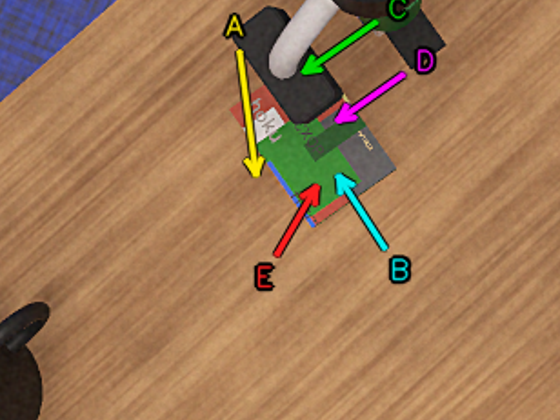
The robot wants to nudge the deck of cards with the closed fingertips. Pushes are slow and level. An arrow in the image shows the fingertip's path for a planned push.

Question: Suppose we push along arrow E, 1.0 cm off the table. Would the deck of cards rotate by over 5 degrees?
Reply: Yes.
